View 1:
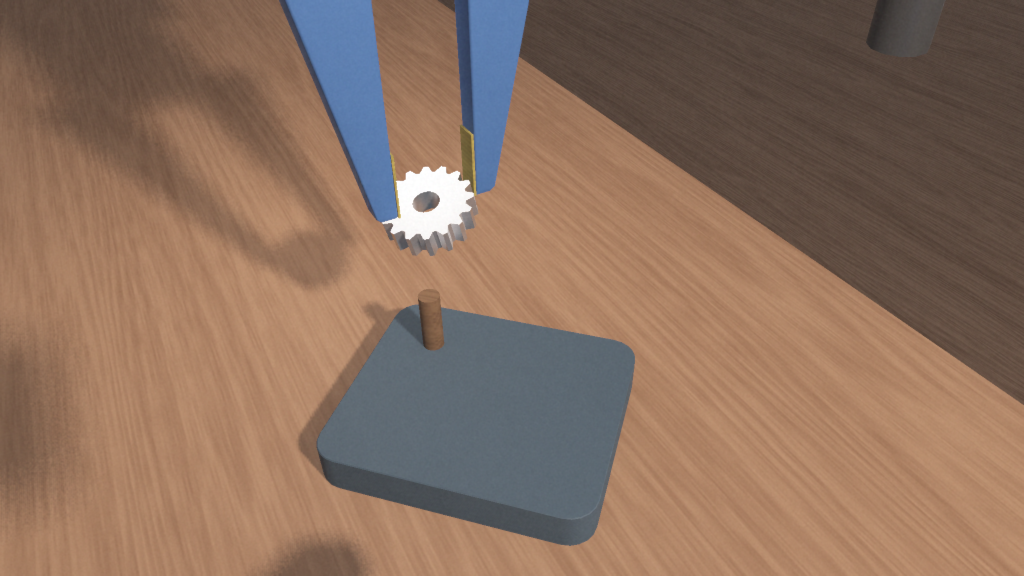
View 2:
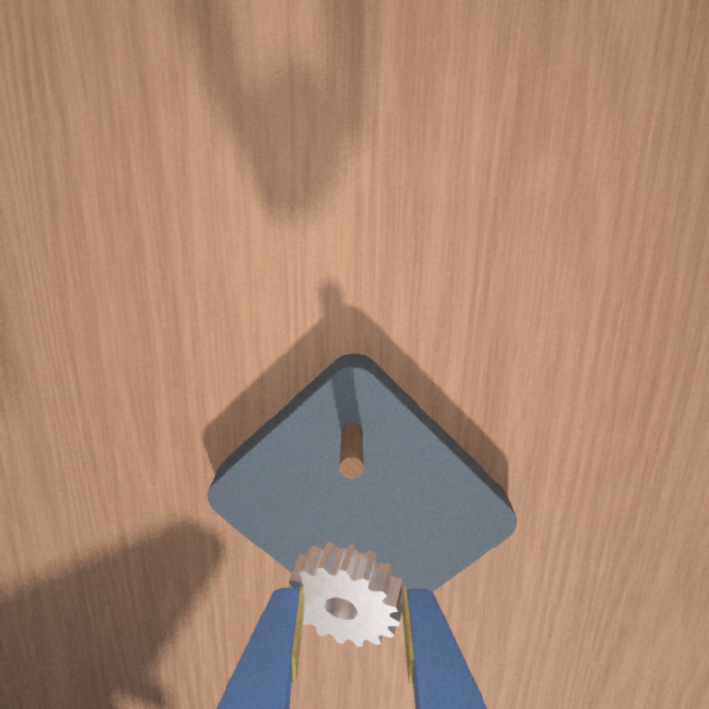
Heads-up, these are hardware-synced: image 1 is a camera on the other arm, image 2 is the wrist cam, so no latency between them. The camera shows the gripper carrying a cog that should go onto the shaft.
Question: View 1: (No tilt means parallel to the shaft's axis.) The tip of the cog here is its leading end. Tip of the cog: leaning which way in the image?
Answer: Right

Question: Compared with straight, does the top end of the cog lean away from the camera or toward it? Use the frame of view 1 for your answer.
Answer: toward

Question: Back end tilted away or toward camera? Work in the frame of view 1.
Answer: toward

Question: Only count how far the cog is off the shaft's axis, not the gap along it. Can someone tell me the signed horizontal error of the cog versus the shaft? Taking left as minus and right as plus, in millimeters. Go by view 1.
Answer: +3 mm

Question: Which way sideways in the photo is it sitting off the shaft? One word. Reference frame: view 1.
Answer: right

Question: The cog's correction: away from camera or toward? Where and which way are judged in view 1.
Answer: Away from the camera.

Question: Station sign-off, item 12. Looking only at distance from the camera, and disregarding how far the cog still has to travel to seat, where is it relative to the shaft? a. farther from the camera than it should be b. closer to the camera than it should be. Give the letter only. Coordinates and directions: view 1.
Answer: b
